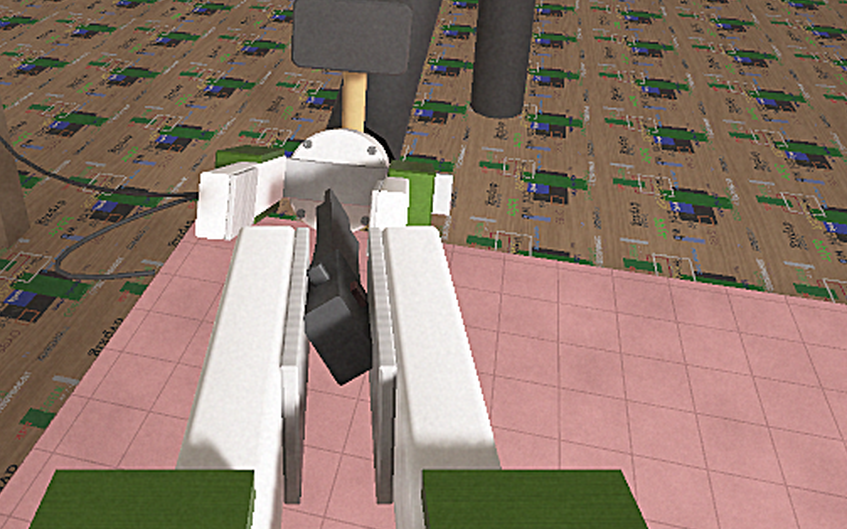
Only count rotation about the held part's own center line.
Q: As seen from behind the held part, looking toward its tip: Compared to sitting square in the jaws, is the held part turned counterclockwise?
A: yes

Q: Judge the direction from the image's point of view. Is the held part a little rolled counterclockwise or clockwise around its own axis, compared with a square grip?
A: counterclockwise

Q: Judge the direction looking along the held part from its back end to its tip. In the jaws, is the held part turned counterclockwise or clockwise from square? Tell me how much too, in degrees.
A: 31° counterclockwise
